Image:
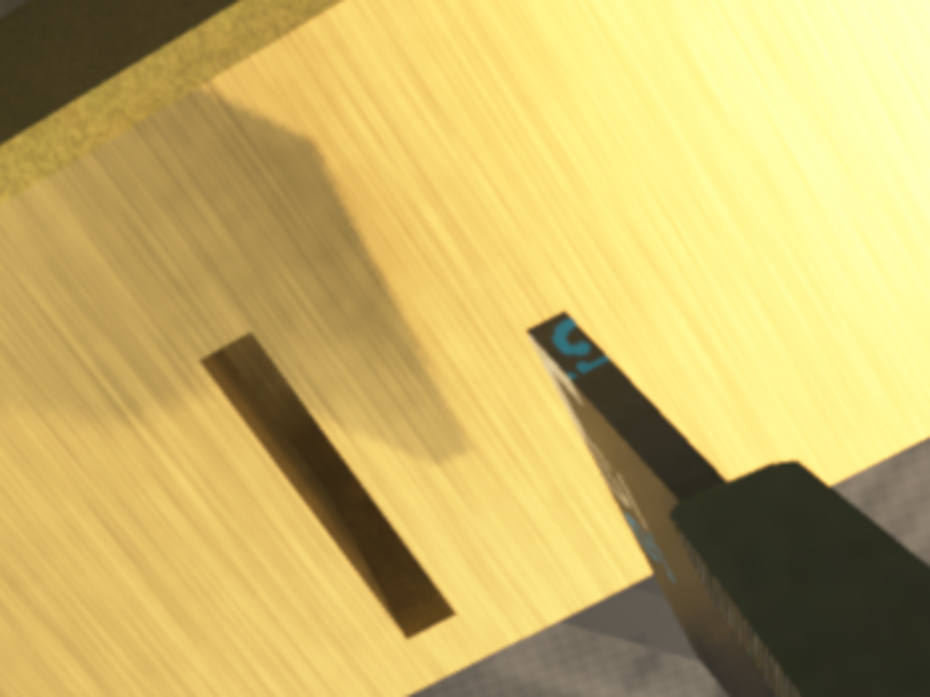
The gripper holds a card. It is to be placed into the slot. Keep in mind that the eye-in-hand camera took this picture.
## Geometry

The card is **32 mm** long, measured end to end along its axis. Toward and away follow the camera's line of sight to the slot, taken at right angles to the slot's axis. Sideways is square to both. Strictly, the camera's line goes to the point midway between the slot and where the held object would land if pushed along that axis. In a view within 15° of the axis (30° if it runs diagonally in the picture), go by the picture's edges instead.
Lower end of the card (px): [631, 488]
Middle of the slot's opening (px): [332, 491]
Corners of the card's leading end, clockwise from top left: [522, 327], [562, 307], [732, 637], [695, 655]
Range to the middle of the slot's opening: 11.4 cm

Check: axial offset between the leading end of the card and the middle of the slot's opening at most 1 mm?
No
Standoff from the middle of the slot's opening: 9.0 mm
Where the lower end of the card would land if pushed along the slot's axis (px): [544, 374]

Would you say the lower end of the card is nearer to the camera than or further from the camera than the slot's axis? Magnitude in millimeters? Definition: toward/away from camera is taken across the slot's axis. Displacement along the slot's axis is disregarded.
Nearer, 0.7 mm

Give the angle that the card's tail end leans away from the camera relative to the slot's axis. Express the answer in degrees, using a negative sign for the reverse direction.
-1

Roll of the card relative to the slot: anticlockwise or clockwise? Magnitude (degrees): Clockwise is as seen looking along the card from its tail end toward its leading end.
Clockwise, 5°

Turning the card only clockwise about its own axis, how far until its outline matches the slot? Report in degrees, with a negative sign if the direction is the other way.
-5

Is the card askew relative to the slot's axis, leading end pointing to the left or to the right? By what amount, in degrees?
Left, 3°

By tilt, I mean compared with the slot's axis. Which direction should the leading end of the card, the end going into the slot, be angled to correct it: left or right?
right
